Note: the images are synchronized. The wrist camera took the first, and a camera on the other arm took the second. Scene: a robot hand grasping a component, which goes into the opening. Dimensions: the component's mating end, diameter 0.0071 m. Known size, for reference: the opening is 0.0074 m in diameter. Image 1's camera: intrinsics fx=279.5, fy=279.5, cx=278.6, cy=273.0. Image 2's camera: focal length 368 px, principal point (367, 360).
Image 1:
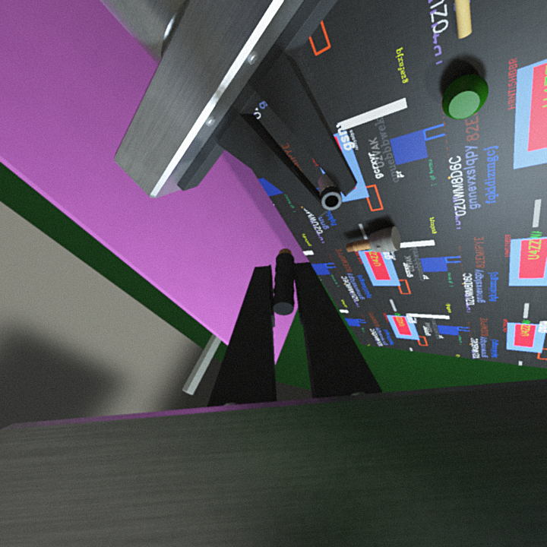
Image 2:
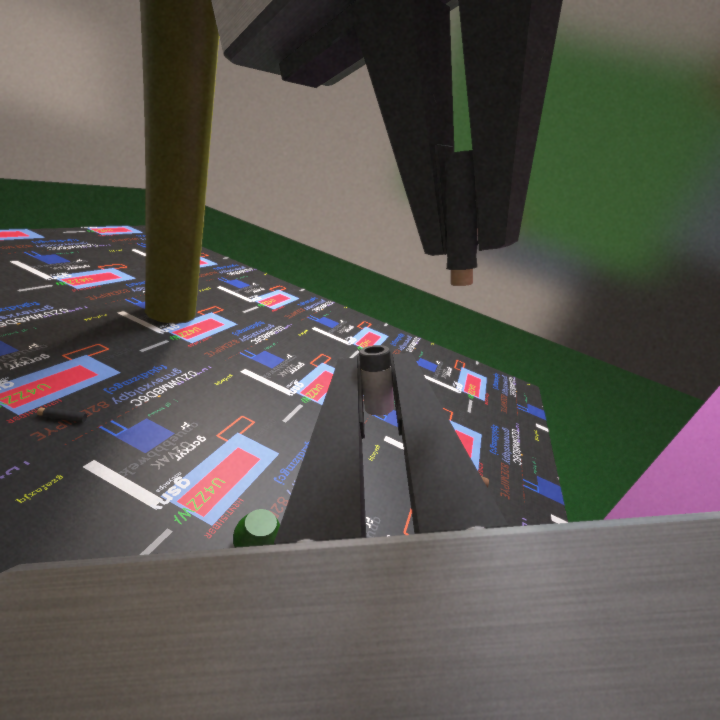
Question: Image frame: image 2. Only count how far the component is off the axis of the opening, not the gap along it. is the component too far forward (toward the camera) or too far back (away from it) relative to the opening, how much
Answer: too far forward, 1.4 mm
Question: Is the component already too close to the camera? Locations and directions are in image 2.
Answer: Yes
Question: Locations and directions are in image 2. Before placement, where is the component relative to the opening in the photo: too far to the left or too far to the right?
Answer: It's too far to the right.
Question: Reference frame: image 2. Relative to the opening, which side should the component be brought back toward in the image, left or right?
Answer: Left
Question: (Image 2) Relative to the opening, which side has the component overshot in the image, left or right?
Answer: Right
